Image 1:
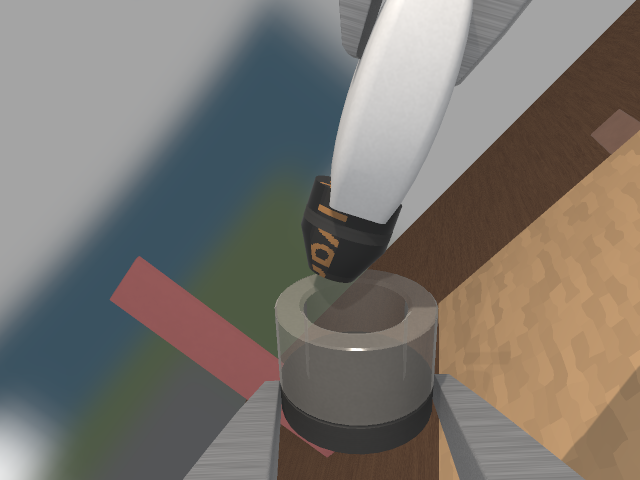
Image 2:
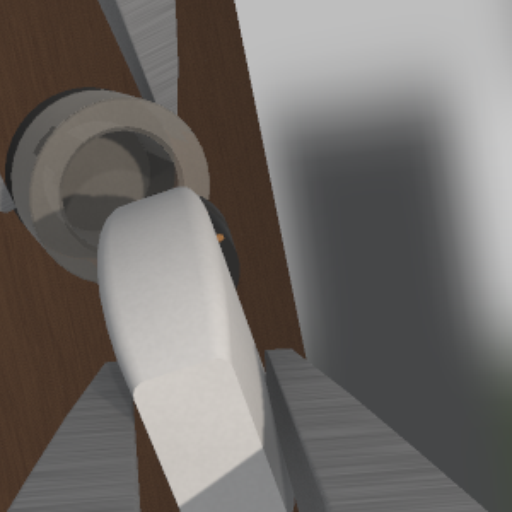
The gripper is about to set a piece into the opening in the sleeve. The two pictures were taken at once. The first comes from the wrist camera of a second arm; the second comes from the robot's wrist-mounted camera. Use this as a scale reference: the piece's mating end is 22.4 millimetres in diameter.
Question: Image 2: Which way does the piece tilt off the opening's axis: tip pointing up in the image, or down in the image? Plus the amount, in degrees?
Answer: up, 12 deg

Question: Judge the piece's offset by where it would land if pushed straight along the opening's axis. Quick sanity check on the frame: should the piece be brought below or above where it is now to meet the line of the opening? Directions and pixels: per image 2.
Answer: Above

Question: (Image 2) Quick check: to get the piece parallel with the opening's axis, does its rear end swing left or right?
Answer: right

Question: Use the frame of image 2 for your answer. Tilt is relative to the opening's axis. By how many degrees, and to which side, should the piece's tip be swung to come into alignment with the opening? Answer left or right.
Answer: 16 degrees, left

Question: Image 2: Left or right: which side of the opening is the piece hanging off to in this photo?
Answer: right

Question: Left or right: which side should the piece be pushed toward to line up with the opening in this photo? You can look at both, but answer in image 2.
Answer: left
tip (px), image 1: [331, 271]
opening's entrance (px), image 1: [355, 302]
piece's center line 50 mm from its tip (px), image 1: [397, 77]
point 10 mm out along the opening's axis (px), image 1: [355, 265]
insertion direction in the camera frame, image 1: [0.03, 0.93, 0.37]
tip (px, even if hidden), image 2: [169, 221]
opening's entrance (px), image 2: [123, 192]
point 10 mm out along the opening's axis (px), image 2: [138, 201]
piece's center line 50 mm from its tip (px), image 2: [195, 364]
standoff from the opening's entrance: 4.4 mm
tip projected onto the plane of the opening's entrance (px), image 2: [161, 216]
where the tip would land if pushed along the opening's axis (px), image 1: [331, 287]
